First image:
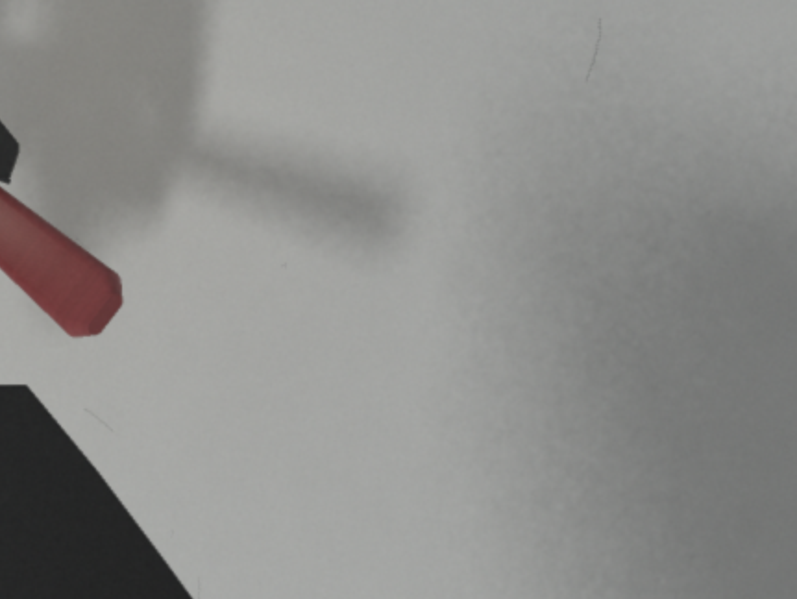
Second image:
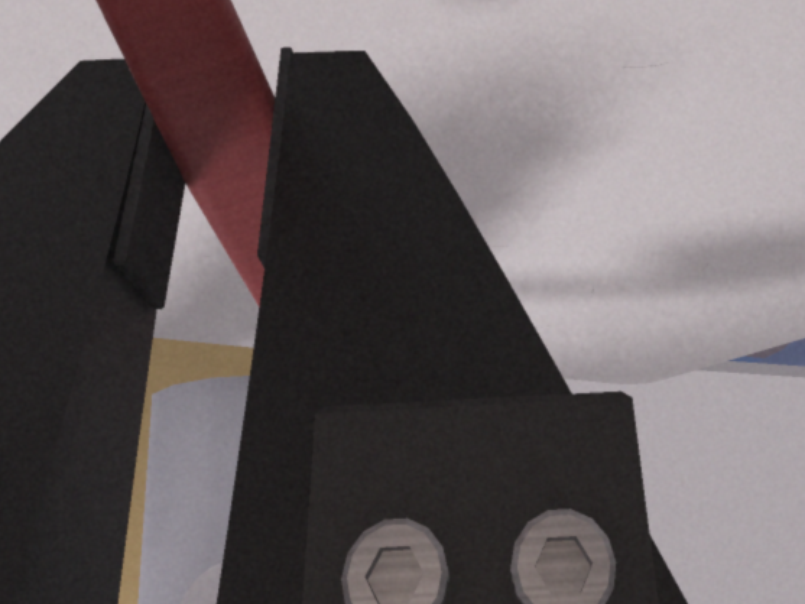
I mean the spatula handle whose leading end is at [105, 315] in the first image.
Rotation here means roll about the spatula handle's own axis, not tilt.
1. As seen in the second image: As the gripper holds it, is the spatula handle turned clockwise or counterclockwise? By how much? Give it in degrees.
Counterclockwise, 18°
